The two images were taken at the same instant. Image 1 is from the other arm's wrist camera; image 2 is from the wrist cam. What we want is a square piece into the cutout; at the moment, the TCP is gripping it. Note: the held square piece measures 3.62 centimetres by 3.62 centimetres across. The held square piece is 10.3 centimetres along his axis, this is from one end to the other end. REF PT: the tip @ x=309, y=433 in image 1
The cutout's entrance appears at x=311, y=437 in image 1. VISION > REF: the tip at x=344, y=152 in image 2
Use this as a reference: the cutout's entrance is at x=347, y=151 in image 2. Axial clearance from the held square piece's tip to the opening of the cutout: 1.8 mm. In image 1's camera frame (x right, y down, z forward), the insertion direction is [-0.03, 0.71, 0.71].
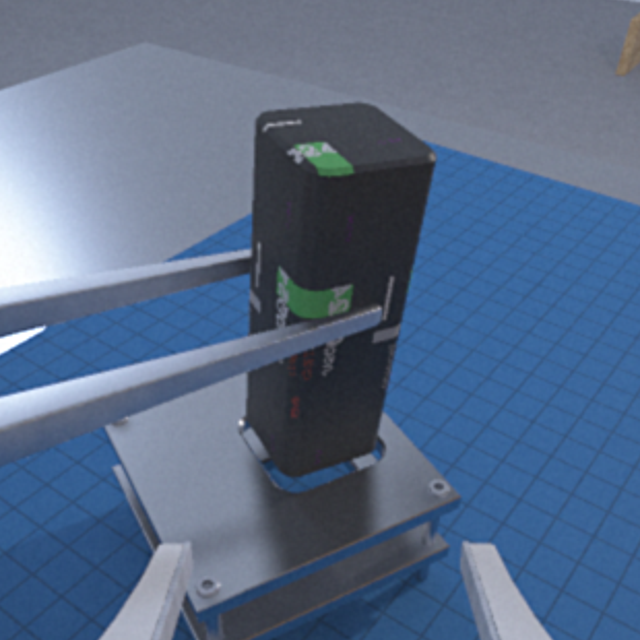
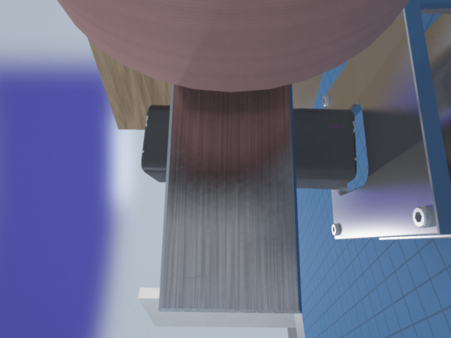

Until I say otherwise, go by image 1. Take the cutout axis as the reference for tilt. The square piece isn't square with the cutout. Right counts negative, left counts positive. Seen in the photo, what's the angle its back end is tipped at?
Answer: -4°
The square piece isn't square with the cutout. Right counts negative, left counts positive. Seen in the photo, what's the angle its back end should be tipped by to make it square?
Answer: 4°
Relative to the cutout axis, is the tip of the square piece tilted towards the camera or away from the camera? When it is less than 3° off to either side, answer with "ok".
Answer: ok
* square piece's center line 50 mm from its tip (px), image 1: x=324, y=312
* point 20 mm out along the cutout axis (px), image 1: x=312, y=392
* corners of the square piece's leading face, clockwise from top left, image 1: x=244, y=414, x=329, y=391, x=376, y=451, x=287, y=480
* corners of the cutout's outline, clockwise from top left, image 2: x=360, y=98, x=368, y=181, x=337, y=195, x=331, y=129
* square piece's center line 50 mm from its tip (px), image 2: x=249, y=148
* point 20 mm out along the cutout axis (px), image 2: x=309, y=151
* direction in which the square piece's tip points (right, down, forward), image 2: [1.00, 0.04, -0.07]
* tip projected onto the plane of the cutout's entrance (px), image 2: x=347, y=152
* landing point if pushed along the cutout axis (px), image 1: x=309, y=436
